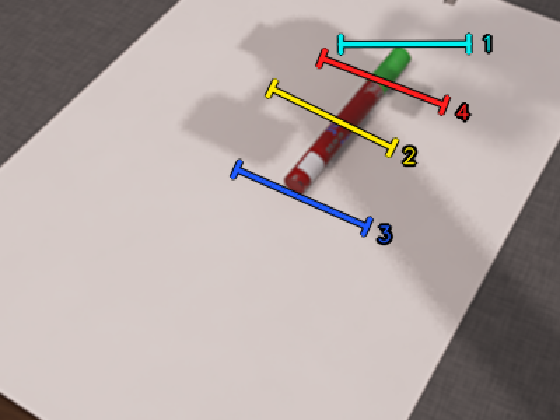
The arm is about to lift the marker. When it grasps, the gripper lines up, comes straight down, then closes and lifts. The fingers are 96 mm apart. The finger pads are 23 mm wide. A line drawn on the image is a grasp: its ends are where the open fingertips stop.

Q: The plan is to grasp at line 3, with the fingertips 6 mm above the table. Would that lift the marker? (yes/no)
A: yes
